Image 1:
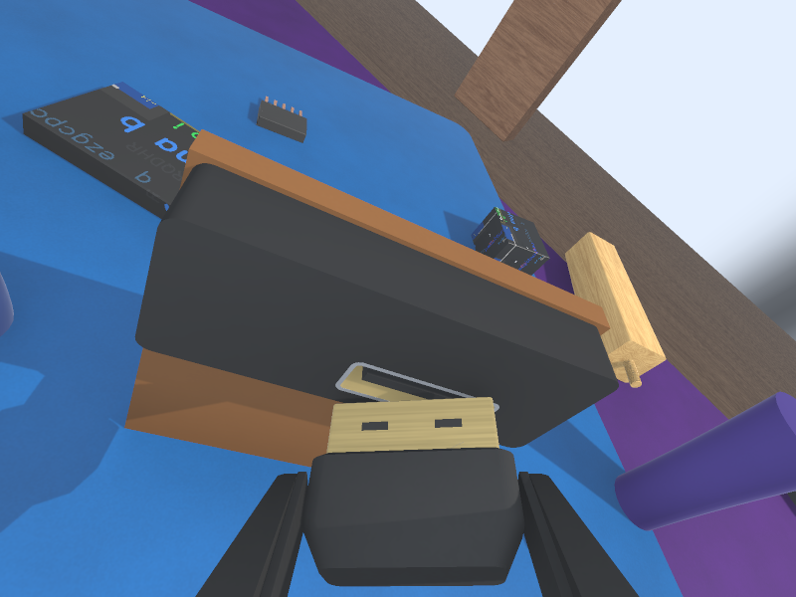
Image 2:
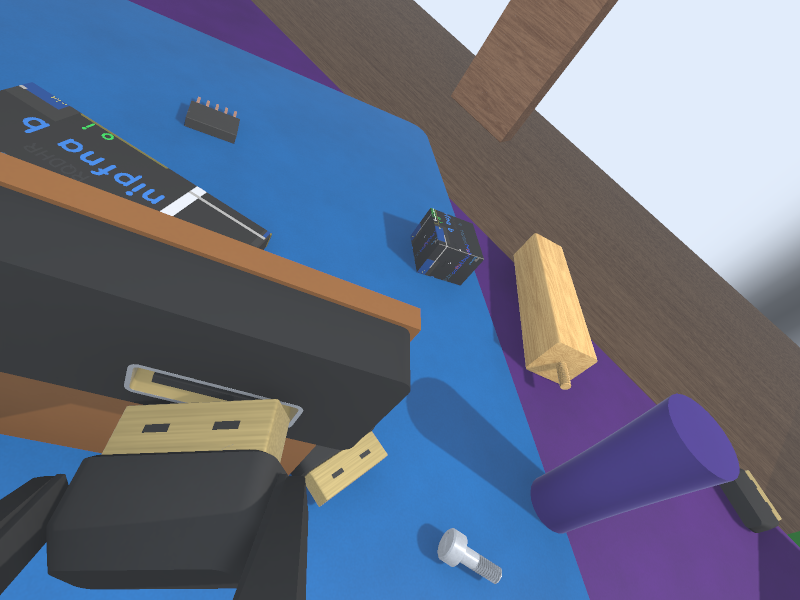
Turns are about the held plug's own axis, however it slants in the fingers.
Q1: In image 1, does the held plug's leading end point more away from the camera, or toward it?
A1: Away
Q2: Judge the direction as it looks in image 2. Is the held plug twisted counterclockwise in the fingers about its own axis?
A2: Yes
